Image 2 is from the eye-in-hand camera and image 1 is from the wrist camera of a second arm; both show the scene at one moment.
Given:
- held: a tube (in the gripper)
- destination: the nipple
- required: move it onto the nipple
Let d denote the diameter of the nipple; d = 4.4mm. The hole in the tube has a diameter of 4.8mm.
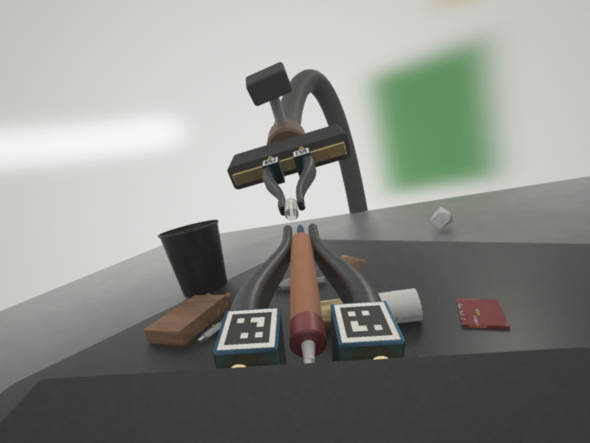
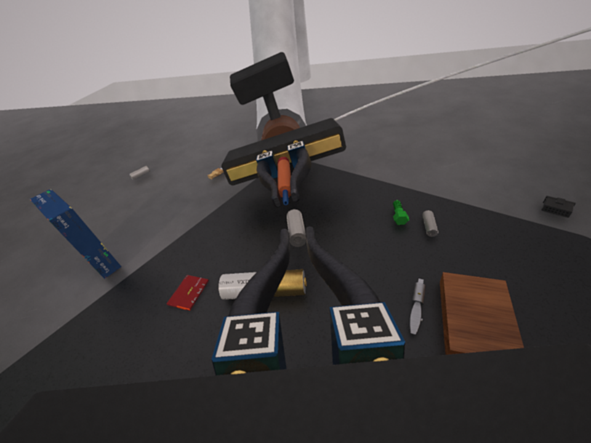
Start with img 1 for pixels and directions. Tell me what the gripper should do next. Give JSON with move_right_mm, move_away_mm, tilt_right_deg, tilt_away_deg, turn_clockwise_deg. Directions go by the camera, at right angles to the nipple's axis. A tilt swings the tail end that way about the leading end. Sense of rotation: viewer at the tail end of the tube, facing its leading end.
{"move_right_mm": 5.1, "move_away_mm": 0.0, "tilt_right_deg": 1, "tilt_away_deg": -3, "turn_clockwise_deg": 0}
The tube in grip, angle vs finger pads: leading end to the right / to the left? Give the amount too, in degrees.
Right, 2.3°
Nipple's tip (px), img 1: (300, 227)
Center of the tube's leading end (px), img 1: (291, 214)
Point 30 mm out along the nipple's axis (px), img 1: (299, 210)
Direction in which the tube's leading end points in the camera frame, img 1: [0.02, 0.32, -0.95]
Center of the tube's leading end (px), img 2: (294, 215)
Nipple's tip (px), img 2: (285, 202)
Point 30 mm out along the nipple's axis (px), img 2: (287, 223)
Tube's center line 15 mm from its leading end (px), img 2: (296, 228)
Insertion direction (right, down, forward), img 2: [-0.05, -0.49, 0.87]
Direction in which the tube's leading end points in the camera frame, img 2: [-0.09, -0.52, 0.85]
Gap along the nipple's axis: 23 mm
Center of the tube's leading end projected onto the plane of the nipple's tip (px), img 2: (292, 200)
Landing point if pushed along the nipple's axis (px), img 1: (291, 227)
